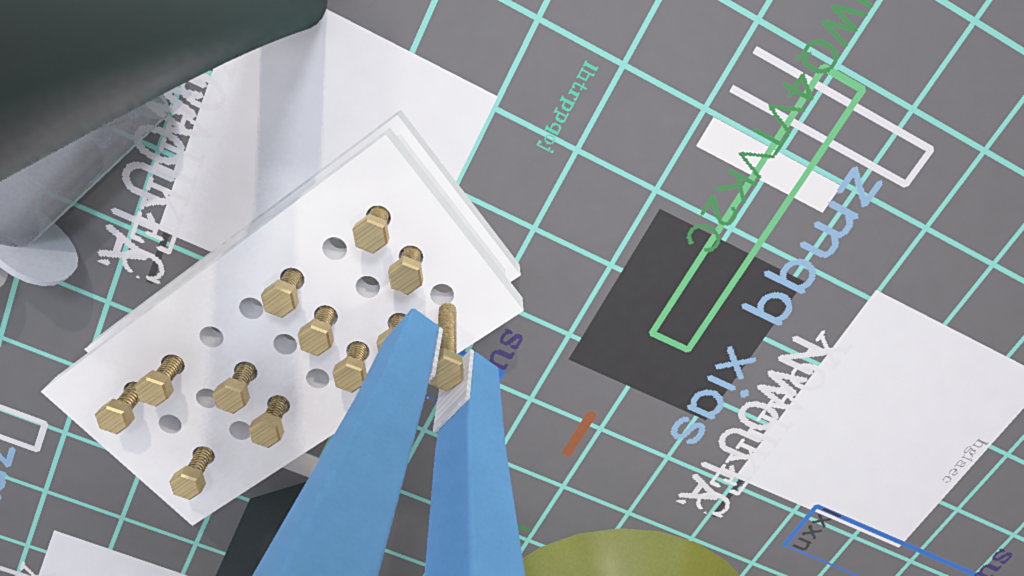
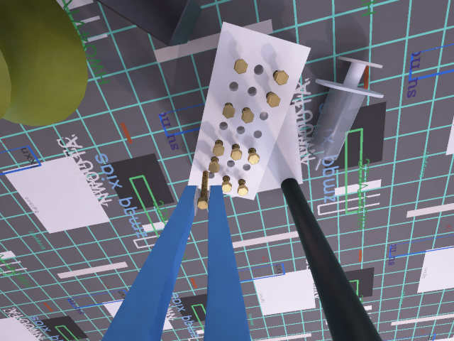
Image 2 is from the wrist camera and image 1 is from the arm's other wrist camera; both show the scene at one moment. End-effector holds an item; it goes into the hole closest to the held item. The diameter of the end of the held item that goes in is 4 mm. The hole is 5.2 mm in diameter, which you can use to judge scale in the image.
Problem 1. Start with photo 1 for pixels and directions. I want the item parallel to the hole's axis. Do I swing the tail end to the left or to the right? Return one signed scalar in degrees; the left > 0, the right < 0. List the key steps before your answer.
Tip at [447, 310]
30 mm back along its center line: [445, 370]
If it were straight, that would be at [438, 381]
The difference has a component of 5.3 px to the right
At about 5.6 px/mm, that's 5.3 / 5.6 = 0.9 mm
Its tail end leans asin(0.9 / 30) = 2° that way, so its tip points to the left
Answer: 2
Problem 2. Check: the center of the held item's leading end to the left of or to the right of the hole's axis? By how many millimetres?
Right, 1.6 mm
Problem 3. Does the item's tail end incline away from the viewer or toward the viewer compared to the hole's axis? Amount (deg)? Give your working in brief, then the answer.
If it were straight, the item would be seen about 25° from end-on
It's seen about 21° from end-on
Its tail end leans 25 - 21 = 4° toward the viewer, so its tip points away from the viewer
Answer: Toward, 4°
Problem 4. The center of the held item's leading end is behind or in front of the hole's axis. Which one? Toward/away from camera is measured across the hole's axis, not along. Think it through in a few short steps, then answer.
Photo 1: tip at [447, 310], hole at [442, 294]
Photo 2: tip at [205, 172], hole at [210, 175]
Let g be the gap along the axis, d the offset away from photo 1's camera, and s the offset to the right in photo 1
s ≈ 1.6 mm
In photo 1 it looks 3.2 mm out along the axis: 0.41 g + 0.91 d - 0.01 s = 3.2
In photo 2 it looks -1.3 mm out along the axis: 0.5 g - 0.69 d + 0.53 s = -1.3
Solving: g = 0.4 mm, d = 3.4 mm
Answer: Behind
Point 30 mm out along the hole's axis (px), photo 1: [431, 363]
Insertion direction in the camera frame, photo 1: [-0.02, -0.40, 0.92]
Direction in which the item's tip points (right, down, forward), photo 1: [-0.07, -0.33, 0.94]
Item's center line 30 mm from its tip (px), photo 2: [203, 203]
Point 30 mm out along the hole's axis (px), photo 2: [207, 202]
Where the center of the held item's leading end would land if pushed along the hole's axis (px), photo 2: [205, 172]
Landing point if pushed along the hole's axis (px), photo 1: [447, 309]
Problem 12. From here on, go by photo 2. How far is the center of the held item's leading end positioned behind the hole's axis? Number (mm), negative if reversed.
-1.6
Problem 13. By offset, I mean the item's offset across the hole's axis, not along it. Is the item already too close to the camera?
Yes
